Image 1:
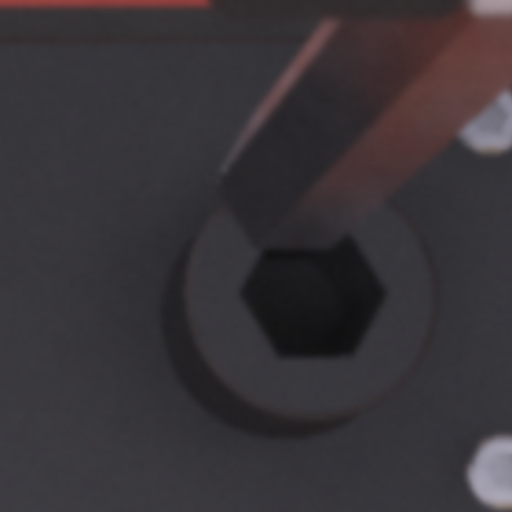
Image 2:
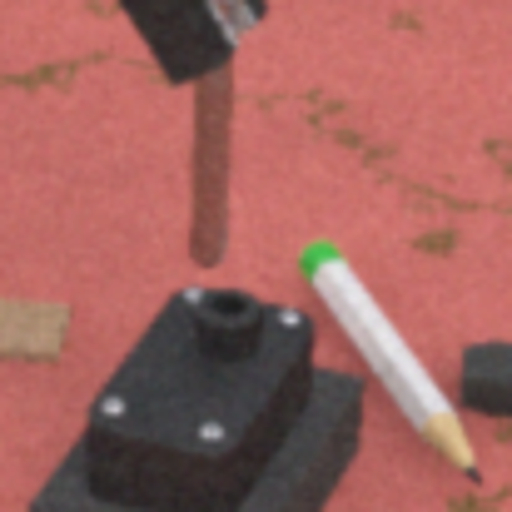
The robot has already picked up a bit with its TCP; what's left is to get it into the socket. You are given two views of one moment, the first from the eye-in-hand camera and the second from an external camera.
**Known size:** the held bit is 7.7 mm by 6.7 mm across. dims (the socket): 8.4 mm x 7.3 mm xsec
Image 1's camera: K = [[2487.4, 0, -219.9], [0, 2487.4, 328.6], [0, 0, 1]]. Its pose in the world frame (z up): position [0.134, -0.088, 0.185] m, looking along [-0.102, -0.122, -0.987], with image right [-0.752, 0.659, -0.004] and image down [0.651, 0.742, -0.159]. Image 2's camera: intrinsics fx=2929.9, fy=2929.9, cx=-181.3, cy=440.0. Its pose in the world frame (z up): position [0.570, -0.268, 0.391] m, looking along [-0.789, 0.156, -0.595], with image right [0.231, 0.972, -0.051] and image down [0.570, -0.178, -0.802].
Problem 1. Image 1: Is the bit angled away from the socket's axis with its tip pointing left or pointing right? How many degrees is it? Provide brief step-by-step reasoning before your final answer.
Tip at (287, 186)
20 mm back along its center line: (379, 86)
If it were straight, that would be at (379, 86)
The difference has a component of 0.0 px right
At about 23.19 px/mm, that's 0.0 / 23.19 = 0.0 mm
Its rear end leans asin(0.0 / 20) = 0° that way
Final answer: 0°
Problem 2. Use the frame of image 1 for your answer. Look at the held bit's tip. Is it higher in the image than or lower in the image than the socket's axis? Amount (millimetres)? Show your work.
Tip at (287, 186), socket at (313, 293)
Gap along the axis ≈ 12.8 mm
Pushed straight in, it lands at (242, 235)
Its miss has a component of 57.9 px up in the image
Scale that way ≈ 17.53 px/mm
Offset = 57.9 / 17.53 = 3.3 mm
Final answer: 3.3 mm higher
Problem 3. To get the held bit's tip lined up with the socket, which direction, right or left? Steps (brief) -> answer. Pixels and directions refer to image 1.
Tip at (287, 186), socket at (313, 293)
Gap along the axis ≈ 12.8 mm
Pushed straight in, it lands at (242, 235)
Its miss has a component of 68.7 px left
Scale that way ≈ 17.84 px/mm
Offset = 68.7 / 17.84 = 3.9 mm
Final answer: right
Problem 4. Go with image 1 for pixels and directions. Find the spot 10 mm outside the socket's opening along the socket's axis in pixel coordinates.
(353, 260)
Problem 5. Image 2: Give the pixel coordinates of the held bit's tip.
(208, 259)
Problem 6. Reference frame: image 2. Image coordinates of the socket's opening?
(228, 305)
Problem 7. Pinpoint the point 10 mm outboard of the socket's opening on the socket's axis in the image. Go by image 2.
(229, 265)
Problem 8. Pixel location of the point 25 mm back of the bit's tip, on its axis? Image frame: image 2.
(211, 154)
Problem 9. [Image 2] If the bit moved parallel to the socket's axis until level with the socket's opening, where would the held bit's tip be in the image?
(206, 311)
